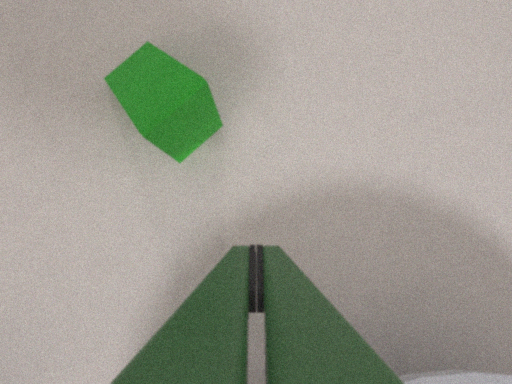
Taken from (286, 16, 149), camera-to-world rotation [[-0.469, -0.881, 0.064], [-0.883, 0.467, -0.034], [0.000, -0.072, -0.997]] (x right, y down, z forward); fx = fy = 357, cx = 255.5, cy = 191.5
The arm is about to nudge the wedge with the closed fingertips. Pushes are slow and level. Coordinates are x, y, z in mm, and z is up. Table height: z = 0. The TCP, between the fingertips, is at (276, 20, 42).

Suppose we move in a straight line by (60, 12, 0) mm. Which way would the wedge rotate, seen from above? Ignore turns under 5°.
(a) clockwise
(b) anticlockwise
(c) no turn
a

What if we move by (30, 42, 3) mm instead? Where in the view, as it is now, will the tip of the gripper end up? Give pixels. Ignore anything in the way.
(79, 232)

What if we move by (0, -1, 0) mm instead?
(258, 252)

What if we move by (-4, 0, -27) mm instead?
(261, 256)

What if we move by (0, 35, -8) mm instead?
(159, 303)
